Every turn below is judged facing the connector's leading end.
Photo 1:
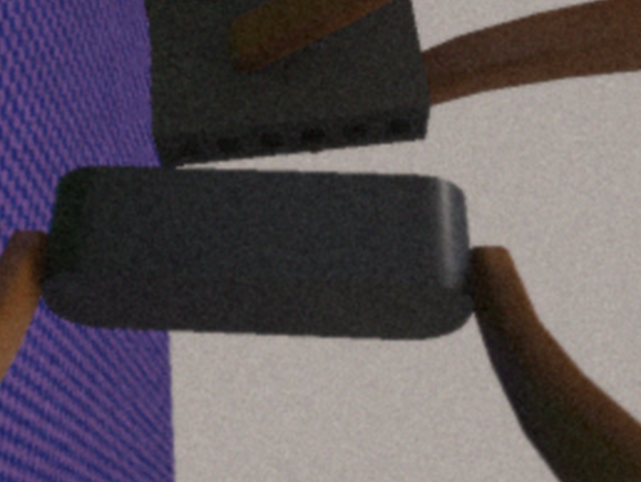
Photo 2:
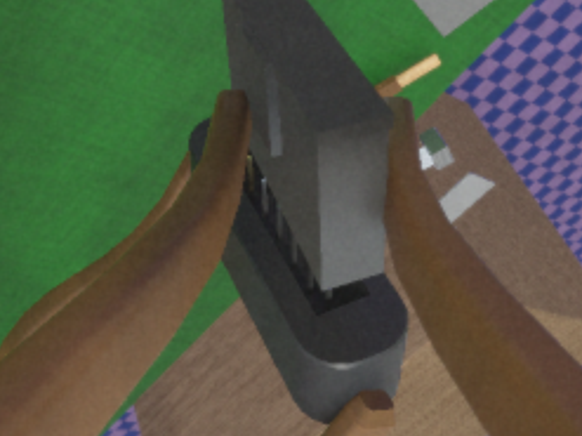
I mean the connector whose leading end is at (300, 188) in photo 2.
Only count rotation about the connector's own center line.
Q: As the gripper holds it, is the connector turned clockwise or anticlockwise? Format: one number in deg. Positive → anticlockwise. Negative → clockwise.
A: -22
